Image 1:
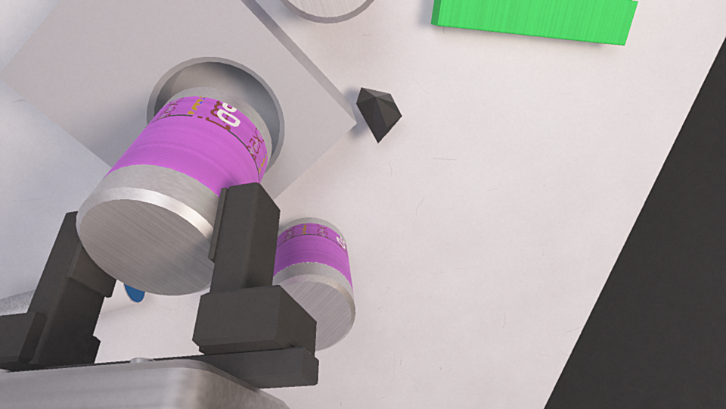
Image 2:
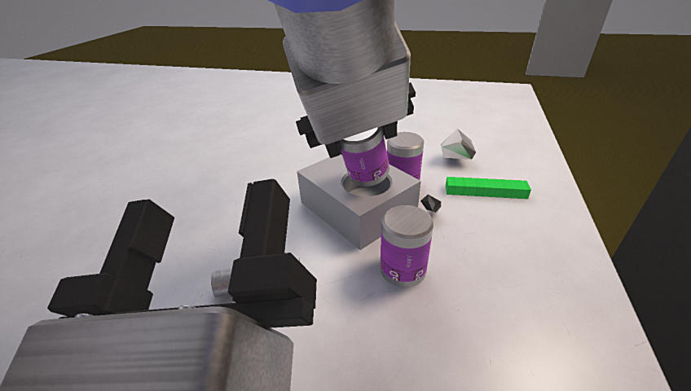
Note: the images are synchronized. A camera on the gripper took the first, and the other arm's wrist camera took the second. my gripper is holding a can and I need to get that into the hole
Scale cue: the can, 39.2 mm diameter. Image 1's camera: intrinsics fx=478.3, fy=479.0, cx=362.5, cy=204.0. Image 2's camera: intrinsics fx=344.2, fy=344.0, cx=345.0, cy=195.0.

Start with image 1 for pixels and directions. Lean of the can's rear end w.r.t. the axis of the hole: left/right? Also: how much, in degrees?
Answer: 10° left

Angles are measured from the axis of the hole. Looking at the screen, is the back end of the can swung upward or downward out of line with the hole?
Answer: downward
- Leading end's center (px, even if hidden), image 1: (218, 135)
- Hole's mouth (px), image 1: (217, 126)
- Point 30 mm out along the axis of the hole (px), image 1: (199, 150)
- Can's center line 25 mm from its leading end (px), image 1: (193, 177)
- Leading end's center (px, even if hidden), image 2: (369, 171)
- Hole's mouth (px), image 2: (366, 181)
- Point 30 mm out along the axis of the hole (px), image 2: (366, 154)
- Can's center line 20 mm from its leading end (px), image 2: (365, 157)
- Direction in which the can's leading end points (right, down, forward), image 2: [0.22, 0.60, 0.77]
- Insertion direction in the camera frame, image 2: [0.04, 0.81, 0.59]
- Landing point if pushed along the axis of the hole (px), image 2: (369, 181)
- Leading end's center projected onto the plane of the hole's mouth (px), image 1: (223, 127)

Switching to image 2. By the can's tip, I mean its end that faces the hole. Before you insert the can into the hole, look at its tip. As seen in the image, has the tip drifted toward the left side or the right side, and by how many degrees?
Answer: The right side, 10 degrees

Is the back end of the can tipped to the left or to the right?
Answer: left

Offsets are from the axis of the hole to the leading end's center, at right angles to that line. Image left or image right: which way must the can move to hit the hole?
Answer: Image left

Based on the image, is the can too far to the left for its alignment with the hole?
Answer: No
